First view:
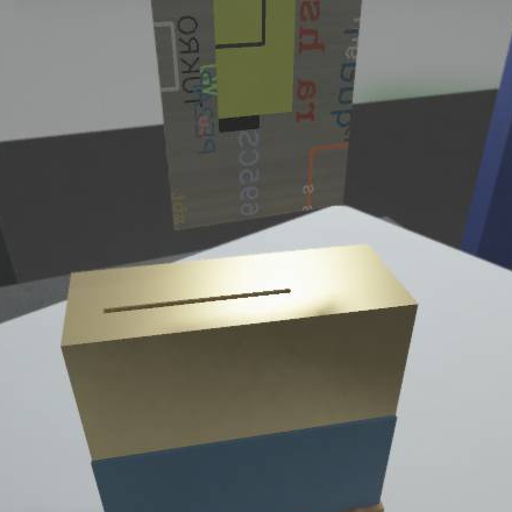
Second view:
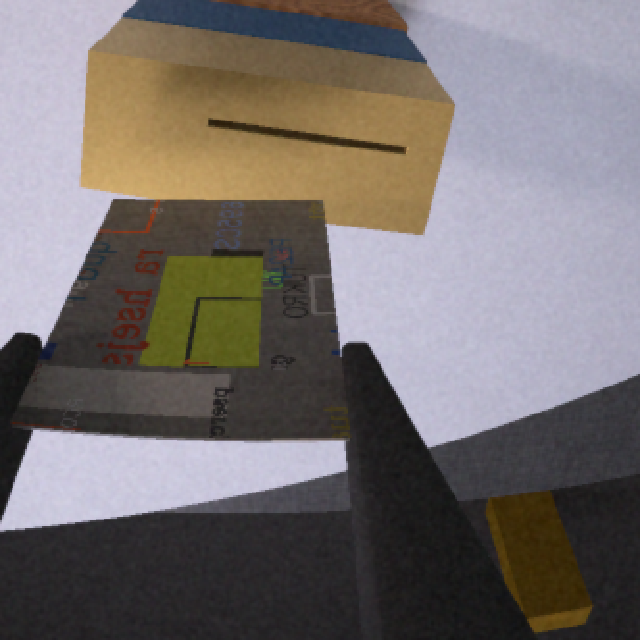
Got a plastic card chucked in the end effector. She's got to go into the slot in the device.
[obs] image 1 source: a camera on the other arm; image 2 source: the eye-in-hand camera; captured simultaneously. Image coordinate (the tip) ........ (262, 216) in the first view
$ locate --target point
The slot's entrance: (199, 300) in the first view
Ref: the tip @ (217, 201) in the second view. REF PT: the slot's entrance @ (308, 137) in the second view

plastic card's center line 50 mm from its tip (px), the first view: (262, 24)
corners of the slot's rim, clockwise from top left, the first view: (104, 308), (288, 288), (289, 292), (104, 312)
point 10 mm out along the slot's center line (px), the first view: (197, 270)
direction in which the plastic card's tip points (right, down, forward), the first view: [0.01, 0.80, 0.60]
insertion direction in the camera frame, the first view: [0.01, 0.80, 0.60]
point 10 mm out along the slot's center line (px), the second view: (310, 150)
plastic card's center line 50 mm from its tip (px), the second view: (197, 311)
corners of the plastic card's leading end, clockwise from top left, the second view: (119, 198), (317, 199), (317, 203), (119, 201)
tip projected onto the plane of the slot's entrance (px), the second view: (222, 172)
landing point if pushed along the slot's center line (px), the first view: (262, 270)
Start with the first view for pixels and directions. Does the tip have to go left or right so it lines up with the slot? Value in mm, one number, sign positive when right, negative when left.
-19.7
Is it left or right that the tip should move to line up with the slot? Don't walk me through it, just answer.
left
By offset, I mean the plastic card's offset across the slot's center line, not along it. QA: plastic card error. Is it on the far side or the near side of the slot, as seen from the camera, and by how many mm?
Far side, 17.2 mm
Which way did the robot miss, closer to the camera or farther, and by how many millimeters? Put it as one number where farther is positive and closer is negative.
+17.2 mm
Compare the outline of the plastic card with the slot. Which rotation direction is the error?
Counterclockwise
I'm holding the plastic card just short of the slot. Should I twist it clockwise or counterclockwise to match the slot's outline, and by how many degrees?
Clockwise, 8.8 degrees.
